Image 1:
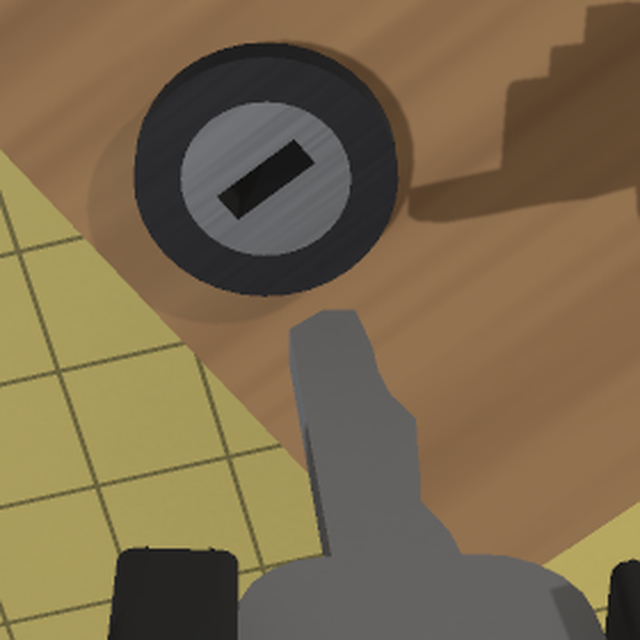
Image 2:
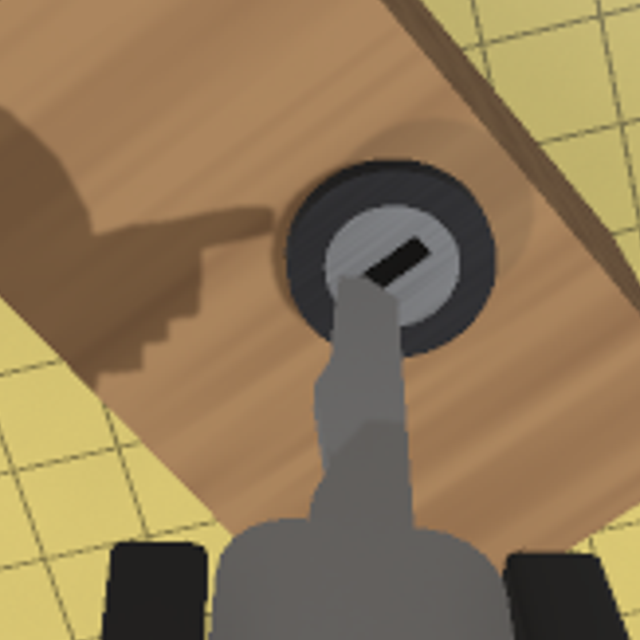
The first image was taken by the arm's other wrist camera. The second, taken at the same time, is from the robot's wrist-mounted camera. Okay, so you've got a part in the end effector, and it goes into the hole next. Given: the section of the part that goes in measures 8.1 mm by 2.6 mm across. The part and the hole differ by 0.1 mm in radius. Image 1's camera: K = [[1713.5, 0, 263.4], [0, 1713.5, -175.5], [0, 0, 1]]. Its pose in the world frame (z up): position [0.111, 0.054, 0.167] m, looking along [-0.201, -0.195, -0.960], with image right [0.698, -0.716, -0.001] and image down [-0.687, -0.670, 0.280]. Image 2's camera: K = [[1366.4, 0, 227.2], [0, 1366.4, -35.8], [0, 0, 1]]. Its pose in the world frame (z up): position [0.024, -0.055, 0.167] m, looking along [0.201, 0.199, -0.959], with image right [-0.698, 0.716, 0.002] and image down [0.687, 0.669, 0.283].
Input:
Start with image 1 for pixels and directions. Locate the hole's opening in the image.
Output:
[265, 179]

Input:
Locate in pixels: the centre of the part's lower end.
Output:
[338, 325]

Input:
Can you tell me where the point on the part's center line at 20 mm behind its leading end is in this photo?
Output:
[374, 472]

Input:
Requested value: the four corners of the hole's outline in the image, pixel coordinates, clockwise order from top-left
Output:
[216, 196], [294, 138], [315, 162], [238, 219]

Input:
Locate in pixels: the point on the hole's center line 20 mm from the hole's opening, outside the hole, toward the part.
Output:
[266, 313]

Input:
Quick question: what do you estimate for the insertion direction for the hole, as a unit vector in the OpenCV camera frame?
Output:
[0.00, -0.28, 0.96]

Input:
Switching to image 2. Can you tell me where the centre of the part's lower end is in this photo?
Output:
[351, 288]

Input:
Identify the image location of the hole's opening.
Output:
[392, 267]

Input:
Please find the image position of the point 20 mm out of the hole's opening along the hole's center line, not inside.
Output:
[418, 376]

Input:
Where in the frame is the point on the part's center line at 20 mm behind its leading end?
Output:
[355, 434]

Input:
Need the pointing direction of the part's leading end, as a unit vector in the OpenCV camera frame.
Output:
[0.07, -0.37, 0.93]

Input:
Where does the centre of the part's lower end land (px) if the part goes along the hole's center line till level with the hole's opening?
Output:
[340, 222]

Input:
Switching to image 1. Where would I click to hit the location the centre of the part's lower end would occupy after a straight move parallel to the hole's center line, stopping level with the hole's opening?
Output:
[331, 235]

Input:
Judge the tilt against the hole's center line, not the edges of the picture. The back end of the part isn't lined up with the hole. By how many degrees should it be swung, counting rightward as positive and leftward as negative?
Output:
-4°

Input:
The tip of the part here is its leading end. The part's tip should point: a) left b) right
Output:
b

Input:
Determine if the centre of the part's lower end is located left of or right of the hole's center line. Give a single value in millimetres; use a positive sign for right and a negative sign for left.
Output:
+5.3

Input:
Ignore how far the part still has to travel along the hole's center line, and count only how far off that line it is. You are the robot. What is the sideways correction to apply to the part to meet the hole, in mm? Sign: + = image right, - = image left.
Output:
-5.3 mm

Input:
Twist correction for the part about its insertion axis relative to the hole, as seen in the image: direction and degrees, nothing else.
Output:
counterclockwise 41°

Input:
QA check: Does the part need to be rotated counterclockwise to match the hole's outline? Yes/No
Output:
Yes

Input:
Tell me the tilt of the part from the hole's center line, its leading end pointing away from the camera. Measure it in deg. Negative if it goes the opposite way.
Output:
+5

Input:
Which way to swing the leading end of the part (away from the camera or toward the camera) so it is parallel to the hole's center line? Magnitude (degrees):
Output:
Toward, 5°

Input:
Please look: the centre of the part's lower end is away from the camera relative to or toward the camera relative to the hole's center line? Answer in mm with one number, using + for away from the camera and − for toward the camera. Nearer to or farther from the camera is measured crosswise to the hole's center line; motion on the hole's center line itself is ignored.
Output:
+5.4

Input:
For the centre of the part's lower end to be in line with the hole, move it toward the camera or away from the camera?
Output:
Toward
